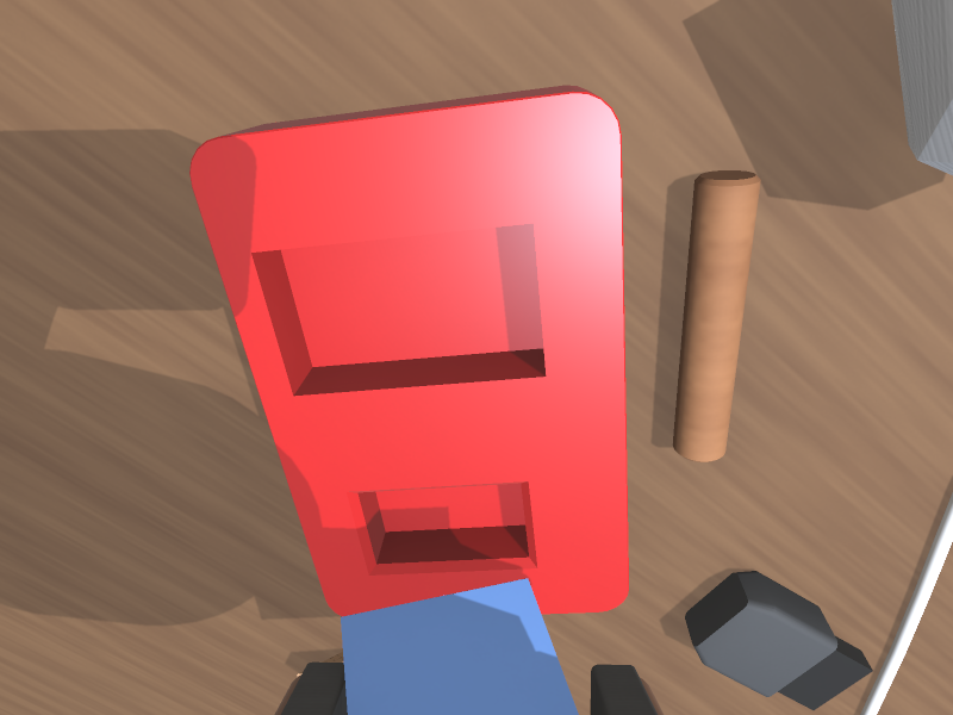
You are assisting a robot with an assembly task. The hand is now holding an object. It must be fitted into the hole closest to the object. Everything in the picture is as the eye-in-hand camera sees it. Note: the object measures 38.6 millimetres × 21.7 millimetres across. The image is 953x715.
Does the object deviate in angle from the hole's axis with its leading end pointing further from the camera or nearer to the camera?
Nearer
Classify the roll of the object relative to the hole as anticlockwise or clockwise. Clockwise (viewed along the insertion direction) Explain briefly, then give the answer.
Across its leading end, its midline runs from (345, 647) to (524, 608)
Matched to the hole, that would run from (347, 654) to (524, 601)
So it's rolled about 8° clockwise
Answer: Clockwise
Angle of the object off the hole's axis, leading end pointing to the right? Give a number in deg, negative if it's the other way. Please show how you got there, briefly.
Leading end at (438, 627)
10 mm back along its center line: (447, 672)
If it were straight, that would be at (431, 670)
The difference has a component of 16.2 px to the right
At about 5.02 px/mm, that's 16.2 / 5.02 = 3.2 mm
Its back end leans asin(3.2 / 10) = 19° that way, so its leading end points to the left
Answer: -19
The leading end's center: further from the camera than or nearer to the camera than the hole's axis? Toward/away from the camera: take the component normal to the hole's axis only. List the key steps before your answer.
Leading end at (438, 627), hole at (444, 531)
Gap along the axis ≈ 27.6 mm
Pushed straight in, it lands at (451, 535)
Its miss has a component of 3.6 px further from the camera
Scale that way ≈ 3.0 px/mm
Offset = 3.6 / 3.0 = 1.2 mm
Answer: Further
